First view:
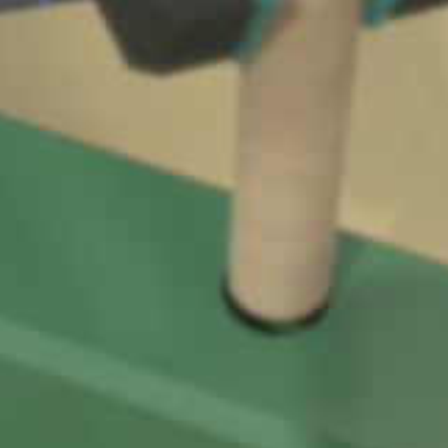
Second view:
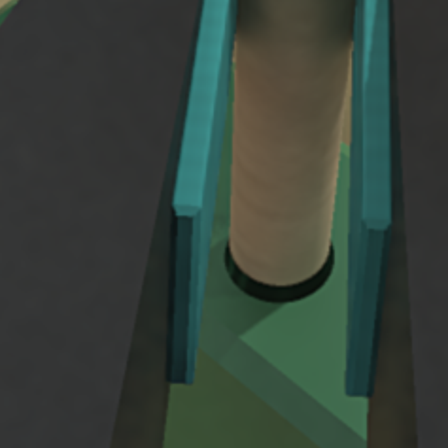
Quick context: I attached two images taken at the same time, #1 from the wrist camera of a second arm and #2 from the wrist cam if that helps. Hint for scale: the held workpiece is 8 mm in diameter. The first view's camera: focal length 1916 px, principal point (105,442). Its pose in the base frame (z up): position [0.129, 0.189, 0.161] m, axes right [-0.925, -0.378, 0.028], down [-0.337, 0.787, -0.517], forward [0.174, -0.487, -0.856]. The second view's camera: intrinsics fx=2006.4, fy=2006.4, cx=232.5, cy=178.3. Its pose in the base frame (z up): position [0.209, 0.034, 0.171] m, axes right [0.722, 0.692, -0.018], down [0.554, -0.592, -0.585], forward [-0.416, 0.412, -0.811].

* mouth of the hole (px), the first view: (276,290)
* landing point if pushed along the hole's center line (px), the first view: (277,292)
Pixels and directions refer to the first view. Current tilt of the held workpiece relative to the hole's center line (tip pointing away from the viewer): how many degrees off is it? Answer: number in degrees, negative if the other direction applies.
-1.4
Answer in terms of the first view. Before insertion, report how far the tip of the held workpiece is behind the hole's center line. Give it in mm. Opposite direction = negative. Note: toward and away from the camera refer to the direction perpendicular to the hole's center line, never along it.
0
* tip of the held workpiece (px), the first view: (279,278)
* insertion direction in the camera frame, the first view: [-0.03, 0.52, 0.86]
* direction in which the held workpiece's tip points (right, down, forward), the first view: [0.02, 0.55, 0.84]
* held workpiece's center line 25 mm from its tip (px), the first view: (298,52)
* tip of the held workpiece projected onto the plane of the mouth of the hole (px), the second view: (279,254)
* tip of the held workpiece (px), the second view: (279,241)
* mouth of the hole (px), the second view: (279,256)
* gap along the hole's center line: 2 mm
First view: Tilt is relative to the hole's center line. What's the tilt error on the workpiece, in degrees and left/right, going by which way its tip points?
3.3° right
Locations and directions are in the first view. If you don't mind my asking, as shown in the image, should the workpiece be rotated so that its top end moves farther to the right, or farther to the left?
Its top end should move 3.3° farther to the right.
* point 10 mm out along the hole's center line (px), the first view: (290,213)
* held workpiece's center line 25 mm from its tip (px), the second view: (292,56)
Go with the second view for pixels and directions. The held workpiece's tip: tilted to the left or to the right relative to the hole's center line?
left
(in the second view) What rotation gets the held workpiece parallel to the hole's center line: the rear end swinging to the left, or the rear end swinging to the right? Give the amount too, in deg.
left, 2.0°
